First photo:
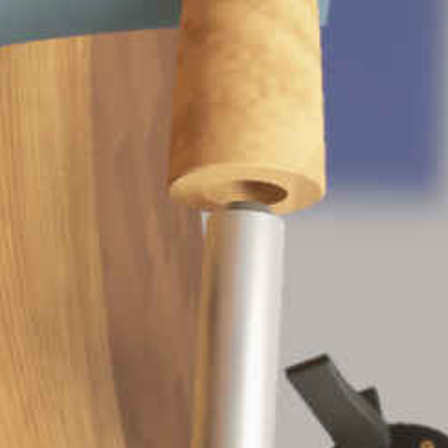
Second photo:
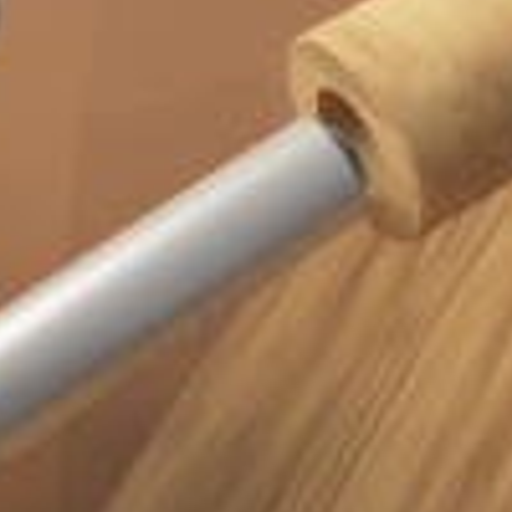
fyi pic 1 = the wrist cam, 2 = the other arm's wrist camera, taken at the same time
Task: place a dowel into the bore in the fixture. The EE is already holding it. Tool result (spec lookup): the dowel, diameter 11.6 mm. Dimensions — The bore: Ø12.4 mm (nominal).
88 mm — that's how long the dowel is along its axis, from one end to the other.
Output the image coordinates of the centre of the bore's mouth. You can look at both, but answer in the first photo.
[245, 194]
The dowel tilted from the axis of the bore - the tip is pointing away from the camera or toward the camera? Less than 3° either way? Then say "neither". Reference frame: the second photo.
neither
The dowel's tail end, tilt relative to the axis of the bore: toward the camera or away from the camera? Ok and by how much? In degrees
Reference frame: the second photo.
Away, 1°
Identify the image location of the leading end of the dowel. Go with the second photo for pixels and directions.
[347, 159]
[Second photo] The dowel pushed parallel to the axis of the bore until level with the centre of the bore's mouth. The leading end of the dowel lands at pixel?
[360, 151]
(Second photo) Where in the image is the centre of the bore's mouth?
[351, 143]
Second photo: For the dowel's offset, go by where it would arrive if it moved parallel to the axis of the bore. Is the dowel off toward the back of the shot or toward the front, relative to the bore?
Toward the front
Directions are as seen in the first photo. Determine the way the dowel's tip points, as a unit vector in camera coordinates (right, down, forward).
[0.05, -0.99, 0.16]
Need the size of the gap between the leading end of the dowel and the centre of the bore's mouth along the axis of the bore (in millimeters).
2 mm
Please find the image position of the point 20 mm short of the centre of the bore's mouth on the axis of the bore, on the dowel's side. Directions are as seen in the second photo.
[181, 242]
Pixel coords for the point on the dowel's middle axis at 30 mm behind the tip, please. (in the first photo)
[234, 412]
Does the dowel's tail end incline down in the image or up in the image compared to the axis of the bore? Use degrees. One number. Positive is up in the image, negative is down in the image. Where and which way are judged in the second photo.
-2
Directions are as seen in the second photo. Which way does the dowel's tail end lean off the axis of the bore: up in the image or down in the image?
Down
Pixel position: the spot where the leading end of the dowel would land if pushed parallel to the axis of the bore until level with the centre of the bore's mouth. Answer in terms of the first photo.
[246, 198]
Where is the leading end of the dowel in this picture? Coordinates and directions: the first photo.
[246, 208]
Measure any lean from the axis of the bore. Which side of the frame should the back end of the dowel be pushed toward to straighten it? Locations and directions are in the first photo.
Right
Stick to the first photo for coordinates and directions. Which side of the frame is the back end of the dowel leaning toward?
Left
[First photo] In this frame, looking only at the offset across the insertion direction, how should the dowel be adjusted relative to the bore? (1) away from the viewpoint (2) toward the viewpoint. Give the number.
2
